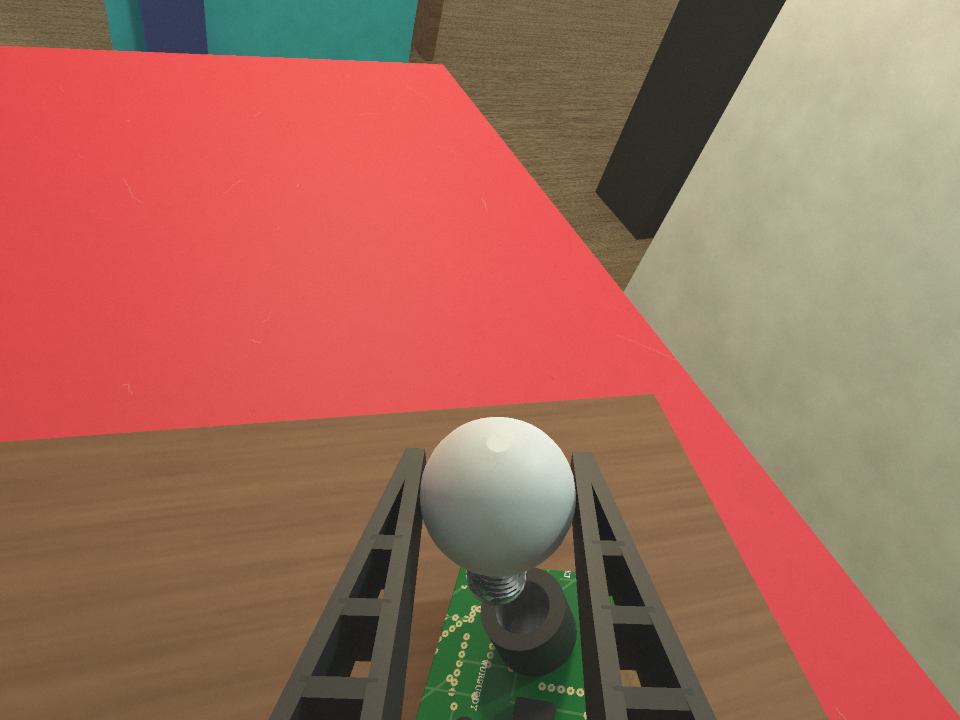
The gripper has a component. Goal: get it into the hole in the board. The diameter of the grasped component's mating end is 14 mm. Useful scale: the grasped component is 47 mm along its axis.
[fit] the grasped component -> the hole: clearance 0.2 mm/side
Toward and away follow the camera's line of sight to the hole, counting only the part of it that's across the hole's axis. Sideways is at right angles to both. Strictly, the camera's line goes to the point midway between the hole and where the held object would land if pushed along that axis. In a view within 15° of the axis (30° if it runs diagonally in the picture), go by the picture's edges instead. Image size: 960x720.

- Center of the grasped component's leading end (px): [496, 578]
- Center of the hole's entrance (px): [522, 606]
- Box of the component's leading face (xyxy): [467, 553, 524, 606]
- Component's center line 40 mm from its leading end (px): [497, 468]
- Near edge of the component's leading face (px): [507, 604]
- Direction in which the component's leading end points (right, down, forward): [0.01, 0.76, 0.65]
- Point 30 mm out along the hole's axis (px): [489, 542]
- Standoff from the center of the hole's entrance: 0.0213 m
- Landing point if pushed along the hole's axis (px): [519, 622]
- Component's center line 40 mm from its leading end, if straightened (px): [439, 472]

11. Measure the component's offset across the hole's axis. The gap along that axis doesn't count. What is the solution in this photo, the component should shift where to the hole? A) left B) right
B

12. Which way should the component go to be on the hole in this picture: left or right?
right

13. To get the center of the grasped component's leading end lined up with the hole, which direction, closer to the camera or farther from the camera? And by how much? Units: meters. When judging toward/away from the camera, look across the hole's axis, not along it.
Farther, 0.0032 m

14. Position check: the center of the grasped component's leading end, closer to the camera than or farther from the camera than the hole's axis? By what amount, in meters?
Closer, 0.0032 m

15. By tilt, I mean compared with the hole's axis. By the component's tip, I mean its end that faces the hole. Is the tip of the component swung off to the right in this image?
No.

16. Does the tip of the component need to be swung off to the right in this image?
Yes.

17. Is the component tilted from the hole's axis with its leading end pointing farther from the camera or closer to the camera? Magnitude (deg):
Farther, 7°

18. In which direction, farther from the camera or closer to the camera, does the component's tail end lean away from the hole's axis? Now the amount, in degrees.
Closer, 7°
